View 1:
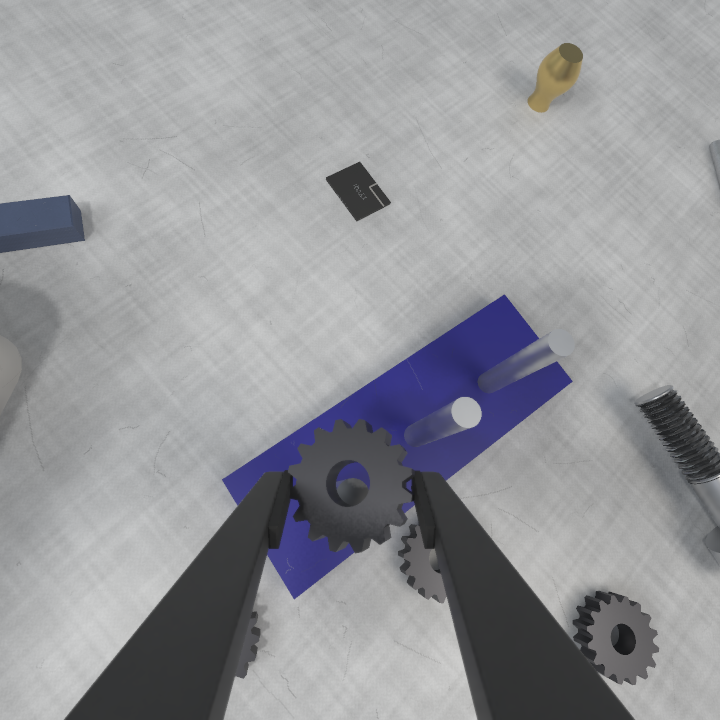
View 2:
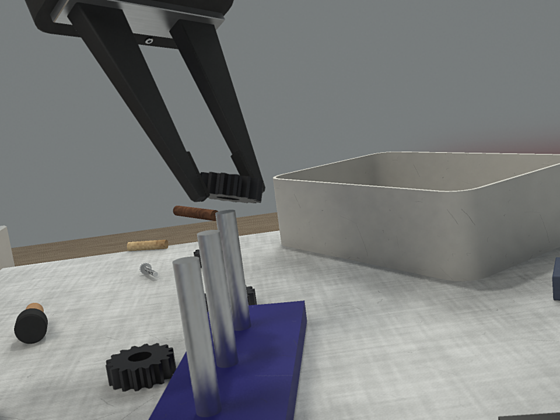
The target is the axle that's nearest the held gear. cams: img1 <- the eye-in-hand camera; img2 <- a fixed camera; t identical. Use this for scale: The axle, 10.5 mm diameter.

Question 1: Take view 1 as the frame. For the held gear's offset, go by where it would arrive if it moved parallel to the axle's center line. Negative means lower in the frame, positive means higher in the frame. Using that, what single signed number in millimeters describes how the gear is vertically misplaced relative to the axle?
+3.4 mm
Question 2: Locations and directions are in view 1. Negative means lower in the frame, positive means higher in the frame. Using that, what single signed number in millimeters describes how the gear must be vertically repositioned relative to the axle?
-3.4 mm
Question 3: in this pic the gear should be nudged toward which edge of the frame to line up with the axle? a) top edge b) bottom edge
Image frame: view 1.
b
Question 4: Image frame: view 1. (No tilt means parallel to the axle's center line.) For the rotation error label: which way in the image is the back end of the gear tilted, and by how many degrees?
Left, 21°
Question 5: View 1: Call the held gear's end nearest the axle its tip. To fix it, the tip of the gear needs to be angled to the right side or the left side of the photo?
It needs to be angled to the left side.
